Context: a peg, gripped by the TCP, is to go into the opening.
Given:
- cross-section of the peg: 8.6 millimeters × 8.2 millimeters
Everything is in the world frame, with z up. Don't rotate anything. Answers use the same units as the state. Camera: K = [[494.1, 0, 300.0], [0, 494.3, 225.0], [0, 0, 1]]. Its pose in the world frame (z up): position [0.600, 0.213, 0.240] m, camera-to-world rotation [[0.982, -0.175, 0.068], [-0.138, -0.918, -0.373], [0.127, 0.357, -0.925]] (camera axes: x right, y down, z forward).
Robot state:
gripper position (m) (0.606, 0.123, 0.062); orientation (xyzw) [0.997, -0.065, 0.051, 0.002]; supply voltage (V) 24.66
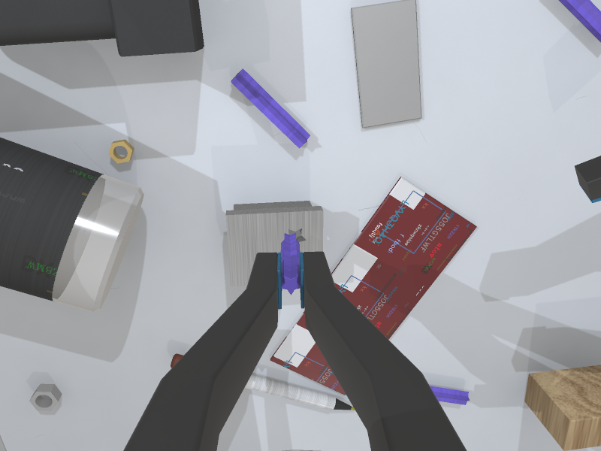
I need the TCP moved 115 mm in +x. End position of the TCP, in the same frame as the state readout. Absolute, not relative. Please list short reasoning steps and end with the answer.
Now at (0.606, 0.123, 0.062)
Move by (0.115, 0.000, 0.000)
x: 0.606 + 0.115 = 0.721
y: 0.123 + 0.000 = 0.123
z: 0.062 + 0.000 = 0.062
So: (0.721, 0.123, 0.062)
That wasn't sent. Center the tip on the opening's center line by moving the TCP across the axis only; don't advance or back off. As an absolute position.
(0.609, 0.120, 0.062)
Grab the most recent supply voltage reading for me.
24.66 V
